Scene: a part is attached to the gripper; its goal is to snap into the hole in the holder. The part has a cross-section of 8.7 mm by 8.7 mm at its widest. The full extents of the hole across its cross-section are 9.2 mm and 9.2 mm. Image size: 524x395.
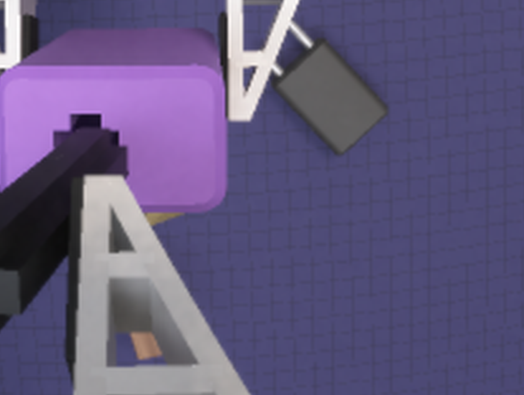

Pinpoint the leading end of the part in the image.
[95, 159]
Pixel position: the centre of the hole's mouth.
[86, 145]
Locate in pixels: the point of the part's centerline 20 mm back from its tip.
[58, 197]
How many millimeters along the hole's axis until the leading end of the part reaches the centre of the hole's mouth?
Can't tell exactly from nearly end-on: roughly 4 to 19 mm. A look from the side would help.
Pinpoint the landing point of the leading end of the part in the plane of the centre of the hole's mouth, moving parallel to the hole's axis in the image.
[102, 145]
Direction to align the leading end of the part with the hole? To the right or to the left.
left
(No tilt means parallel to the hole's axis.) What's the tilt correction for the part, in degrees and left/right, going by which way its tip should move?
5.6° left
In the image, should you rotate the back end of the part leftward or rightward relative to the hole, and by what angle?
Rightward, 5.6°
